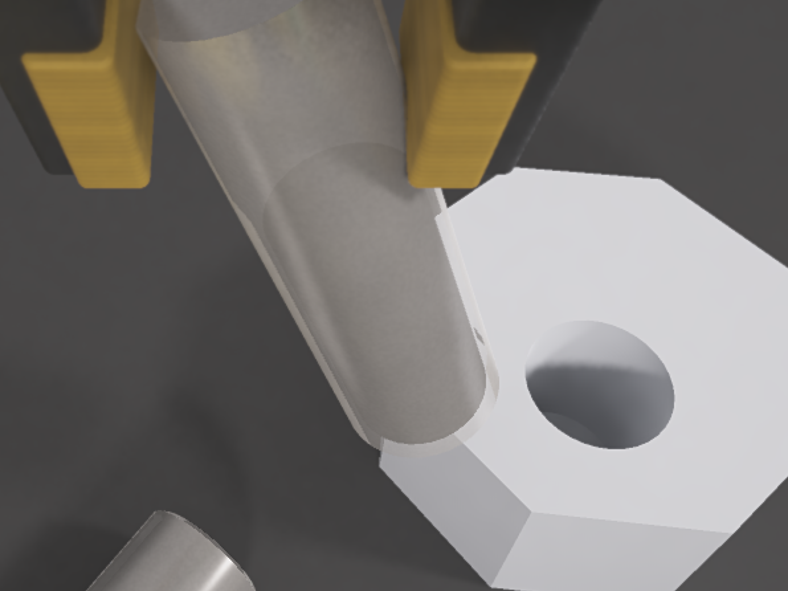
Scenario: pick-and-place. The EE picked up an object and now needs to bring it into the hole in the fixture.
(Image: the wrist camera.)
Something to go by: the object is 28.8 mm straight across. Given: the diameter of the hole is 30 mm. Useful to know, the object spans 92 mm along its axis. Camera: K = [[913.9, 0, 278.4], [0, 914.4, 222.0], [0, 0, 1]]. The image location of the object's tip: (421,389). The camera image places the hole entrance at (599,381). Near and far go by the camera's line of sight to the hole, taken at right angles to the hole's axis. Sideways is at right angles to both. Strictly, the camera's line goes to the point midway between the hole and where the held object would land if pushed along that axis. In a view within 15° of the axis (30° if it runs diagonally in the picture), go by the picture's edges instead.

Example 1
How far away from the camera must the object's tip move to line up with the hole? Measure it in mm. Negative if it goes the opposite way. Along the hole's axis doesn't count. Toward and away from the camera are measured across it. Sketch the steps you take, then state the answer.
Bottom at (421,389), hole at (599,381)
Gap along the axis ≈ 15.7 mm
Pushed straight in, it lands at (411,429)
Its miss has a component of 117.5 px nearer to the camera
Scale that way ≈ 4.26 px/mm
Offset = 117.5 / 4.26 = 27.6 mm
So: +27.6

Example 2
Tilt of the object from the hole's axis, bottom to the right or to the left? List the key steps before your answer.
Bottom at (421,389)
50 mm back along its center line: (343,207)
If it were straight, that would be at (463,216)
The difference has a component of 115.3 px to the left
At about 6.82 px/mm, that's 115.3 / 6.82 = 16.9 mm
Its upper end leans asin(16.9 / 50) = 20° that way, so its bottom points to the right
So: Right
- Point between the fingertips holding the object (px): (278,104)
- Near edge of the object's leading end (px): (395,450)
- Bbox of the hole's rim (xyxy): [525, 320, 674, 448]
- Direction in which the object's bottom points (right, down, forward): [0.34, 0.66, 0.67]
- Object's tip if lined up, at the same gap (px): (621,340)
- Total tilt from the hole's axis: 20°
